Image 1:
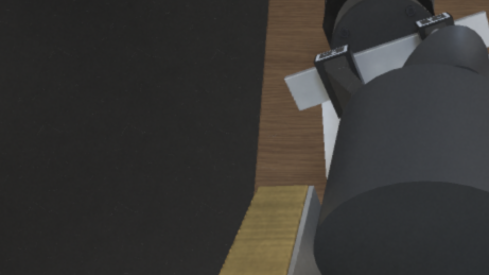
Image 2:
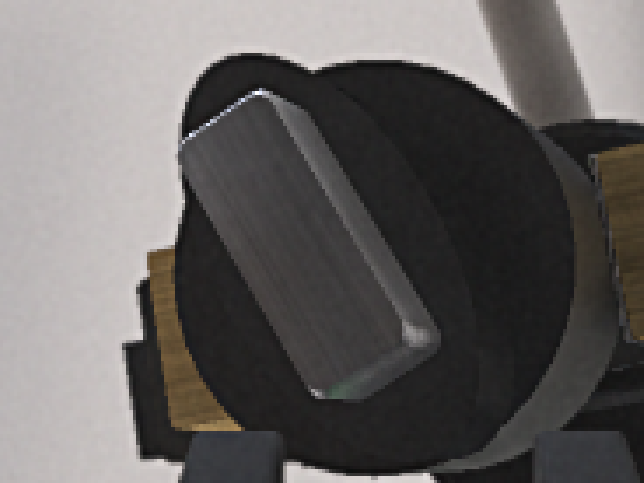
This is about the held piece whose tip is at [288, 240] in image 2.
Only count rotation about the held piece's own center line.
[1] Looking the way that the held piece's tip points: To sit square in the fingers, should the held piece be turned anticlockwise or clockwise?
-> anticlockwise
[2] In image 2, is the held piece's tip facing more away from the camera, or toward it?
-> toward
